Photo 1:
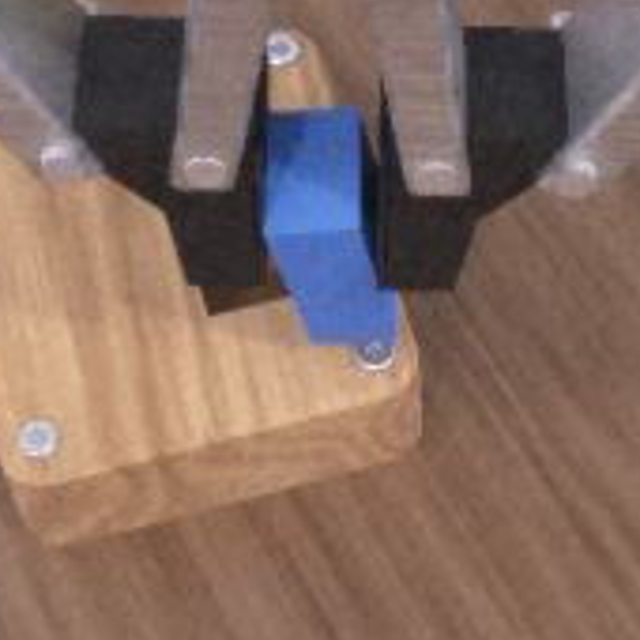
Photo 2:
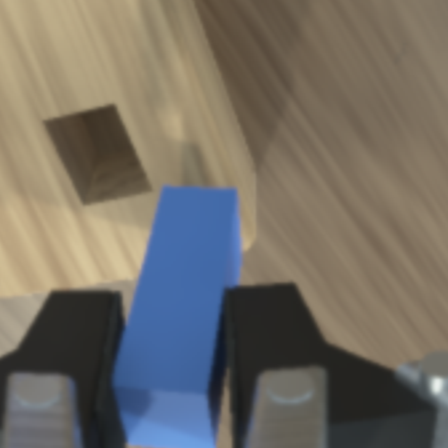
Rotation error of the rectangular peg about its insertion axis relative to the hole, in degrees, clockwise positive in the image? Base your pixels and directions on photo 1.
+15.6
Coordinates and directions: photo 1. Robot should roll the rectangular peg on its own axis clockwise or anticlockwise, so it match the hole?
anticlockwise
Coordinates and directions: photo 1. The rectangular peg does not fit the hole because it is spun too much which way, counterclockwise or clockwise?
clockwise
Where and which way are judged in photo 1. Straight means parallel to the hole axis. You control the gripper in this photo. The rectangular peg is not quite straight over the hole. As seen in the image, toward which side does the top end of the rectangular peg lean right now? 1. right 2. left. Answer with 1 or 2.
2
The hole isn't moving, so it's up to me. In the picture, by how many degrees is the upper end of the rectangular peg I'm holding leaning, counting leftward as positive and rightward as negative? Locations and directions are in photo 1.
6.3°
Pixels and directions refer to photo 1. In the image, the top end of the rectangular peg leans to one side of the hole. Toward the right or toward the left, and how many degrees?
Toward the left, 6.3°
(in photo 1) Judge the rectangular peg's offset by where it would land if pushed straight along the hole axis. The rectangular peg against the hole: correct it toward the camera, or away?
away
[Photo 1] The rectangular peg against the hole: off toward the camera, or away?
toward the camera
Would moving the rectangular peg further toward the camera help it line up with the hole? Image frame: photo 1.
No
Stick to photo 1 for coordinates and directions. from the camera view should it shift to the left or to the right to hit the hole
to the left
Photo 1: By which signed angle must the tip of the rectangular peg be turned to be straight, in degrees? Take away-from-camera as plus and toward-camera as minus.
-8.3°
